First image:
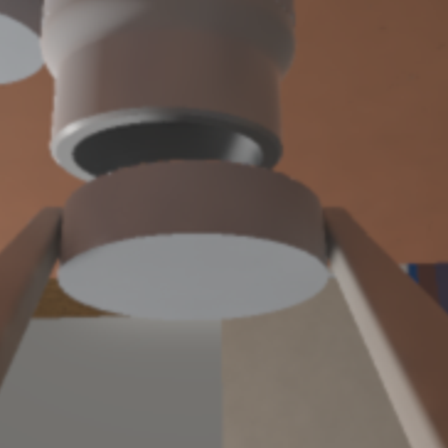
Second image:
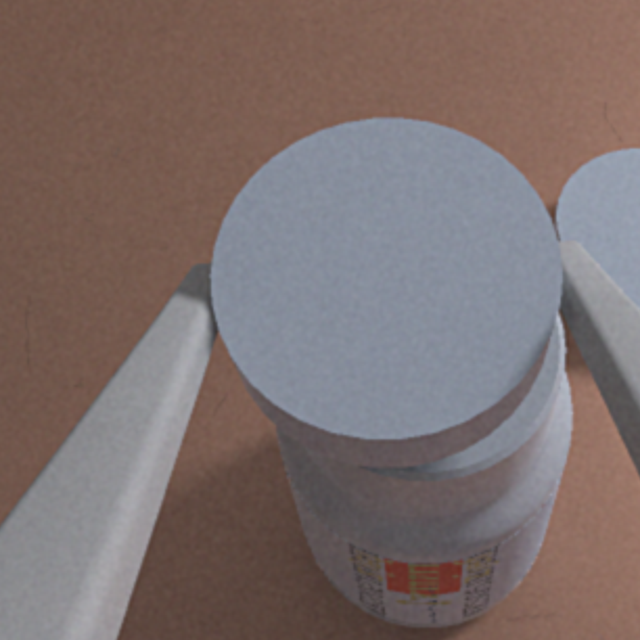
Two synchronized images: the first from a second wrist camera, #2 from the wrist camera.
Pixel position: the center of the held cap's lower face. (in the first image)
[192, 216]

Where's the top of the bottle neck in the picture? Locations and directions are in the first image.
[167, 159]

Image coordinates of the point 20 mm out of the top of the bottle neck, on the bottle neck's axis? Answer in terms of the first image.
[166, 250]

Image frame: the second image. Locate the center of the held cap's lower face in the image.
[388, 300]

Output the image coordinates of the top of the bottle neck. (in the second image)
[421, 334]

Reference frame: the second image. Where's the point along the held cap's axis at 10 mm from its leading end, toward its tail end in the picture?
[386, 272]

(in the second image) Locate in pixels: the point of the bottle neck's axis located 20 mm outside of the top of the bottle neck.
[420, 272]

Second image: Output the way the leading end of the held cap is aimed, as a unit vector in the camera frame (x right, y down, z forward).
[0.04, 0.60, 0.80]

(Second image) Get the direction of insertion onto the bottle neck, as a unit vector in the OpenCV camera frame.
[0.04, 0.68, 0.73]

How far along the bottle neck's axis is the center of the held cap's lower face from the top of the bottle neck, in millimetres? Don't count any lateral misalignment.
12.8 mm

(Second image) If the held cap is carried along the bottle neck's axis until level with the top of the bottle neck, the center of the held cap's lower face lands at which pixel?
[390, 337]

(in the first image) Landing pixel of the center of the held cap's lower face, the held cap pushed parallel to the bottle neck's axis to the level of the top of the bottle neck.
[192, 158]

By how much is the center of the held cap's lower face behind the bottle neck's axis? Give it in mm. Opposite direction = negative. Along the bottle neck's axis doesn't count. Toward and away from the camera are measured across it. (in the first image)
-0.4

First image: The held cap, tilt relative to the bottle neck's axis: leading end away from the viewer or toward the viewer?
away

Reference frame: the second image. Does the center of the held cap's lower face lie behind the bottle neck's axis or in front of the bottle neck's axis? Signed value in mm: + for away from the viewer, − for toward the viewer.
-0.5

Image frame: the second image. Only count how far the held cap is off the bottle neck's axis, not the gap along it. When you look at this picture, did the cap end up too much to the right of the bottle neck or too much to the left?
left
